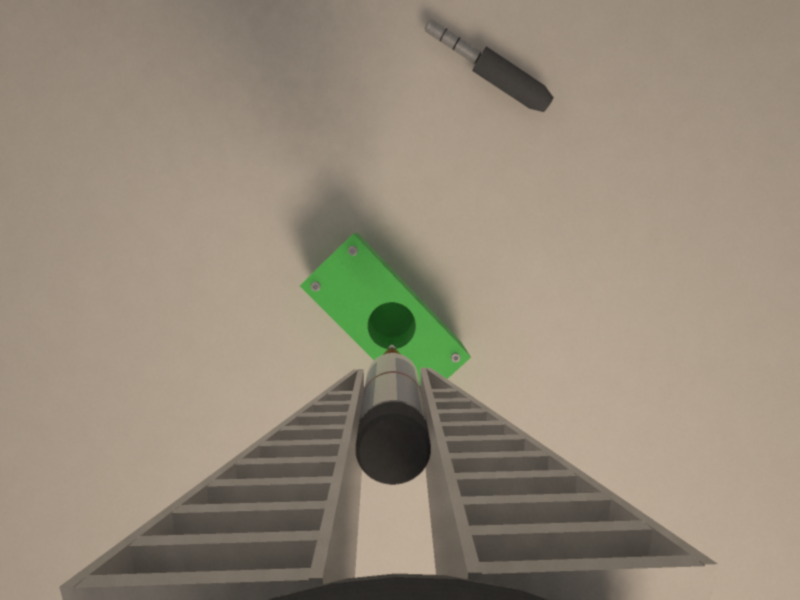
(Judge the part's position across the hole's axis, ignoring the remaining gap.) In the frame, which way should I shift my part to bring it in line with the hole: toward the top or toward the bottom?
top
